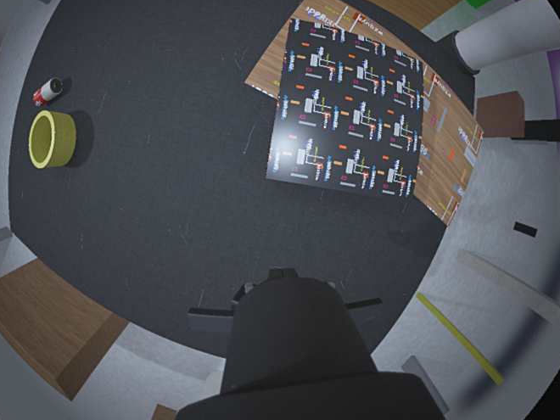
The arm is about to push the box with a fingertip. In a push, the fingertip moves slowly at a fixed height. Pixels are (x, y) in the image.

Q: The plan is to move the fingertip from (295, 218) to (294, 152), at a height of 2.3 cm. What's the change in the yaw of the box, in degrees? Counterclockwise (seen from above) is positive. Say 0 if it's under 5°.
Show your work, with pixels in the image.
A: In the image, it goes mostly up.
The center of mass is at (350, 112).
The push's line passes left of the center of mass.
Pushing up, left of the center of mass, turns it clockwise.
Answer: -11
